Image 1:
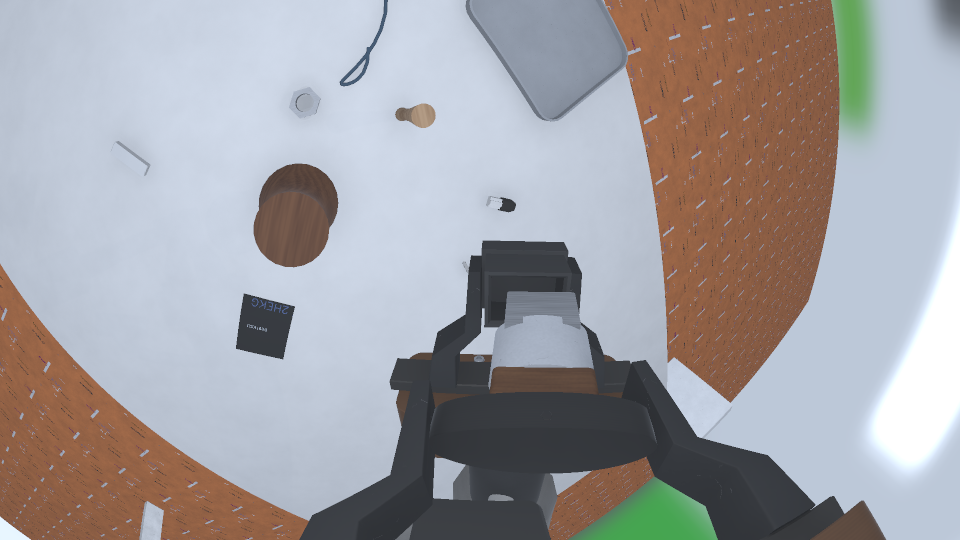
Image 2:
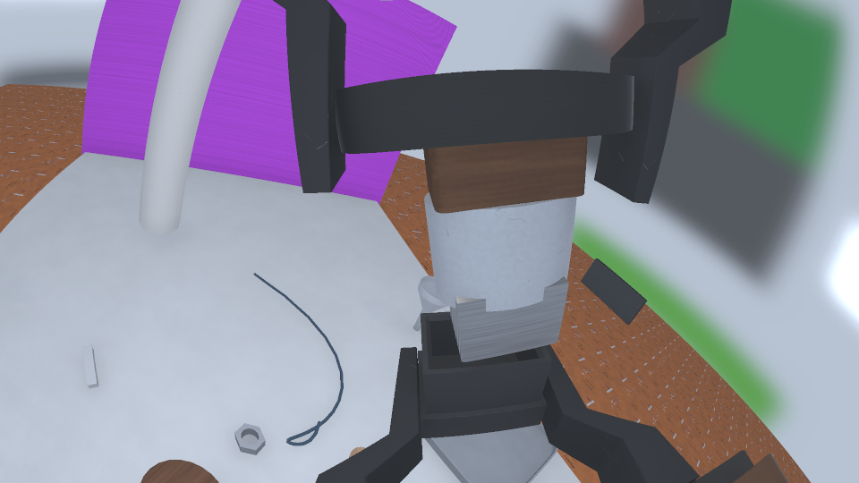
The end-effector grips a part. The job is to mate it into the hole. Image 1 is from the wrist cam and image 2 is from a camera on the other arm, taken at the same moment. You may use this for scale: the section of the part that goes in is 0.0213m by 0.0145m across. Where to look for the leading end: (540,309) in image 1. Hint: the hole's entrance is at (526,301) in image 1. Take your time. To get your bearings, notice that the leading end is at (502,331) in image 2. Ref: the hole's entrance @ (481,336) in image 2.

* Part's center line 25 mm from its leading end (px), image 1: (542,363)
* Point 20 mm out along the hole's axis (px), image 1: (532,337)
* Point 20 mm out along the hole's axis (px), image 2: (486,260)
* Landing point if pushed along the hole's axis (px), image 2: (501,339)
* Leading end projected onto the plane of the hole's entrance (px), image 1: (539,305)
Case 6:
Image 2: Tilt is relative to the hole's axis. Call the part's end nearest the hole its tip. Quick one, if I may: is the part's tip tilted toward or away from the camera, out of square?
Away
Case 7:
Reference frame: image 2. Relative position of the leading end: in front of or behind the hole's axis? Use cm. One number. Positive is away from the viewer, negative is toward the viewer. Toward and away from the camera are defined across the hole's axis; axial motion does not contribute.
-0.04
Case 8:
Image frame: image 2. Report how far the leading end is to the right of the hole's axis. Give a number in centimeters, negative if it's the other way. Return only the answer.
0.46
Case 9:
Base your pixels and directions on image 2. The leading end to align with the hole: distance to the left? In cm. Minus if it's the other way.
0.46
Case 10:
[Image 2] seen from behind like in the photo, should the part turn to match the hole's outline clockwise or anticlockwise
clockwise
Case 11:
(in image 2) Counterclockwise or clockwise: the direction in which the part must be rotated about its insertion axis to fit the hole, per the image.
clockwise
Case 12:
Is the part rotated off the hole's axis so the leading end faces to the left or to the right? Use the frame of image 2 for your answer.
Right
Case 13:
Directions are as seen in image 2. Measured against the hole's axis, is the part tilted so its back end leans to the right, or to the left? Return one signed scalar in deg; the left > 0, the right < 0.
3
